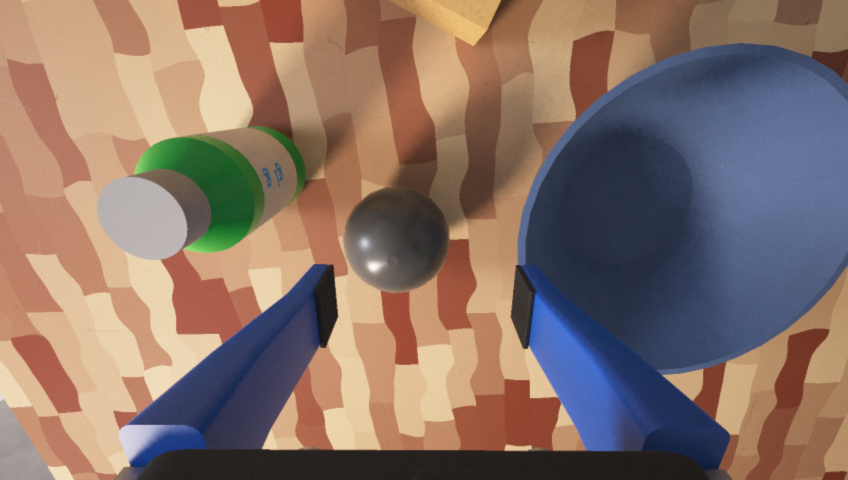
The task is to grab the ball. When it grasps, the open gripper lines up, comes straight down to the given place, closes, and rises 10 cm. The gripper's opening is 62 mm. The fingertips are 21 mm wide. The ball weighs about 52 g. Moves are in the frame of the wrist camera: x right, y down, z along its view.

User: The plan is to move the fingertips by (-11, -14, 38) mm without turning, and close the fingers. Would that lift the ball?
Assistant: No.

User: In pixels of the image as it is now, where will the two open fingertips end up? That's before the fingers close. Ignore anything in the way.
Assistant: (331, 249) and (468, 249)

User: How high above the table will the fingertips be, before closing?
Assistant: 52 mm

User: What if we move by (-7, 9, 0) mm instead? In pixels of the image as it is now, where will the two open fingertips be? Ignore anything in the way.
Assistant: (315, 316) and (491, 317)

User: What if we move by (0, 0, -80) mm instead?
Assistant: (189, 376) and (661, 378)

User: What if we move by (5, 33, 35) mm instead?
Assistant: (367, 352) and (505, 353)

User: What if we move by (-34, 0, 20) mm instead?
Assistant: (264, 284) and (417, 284)
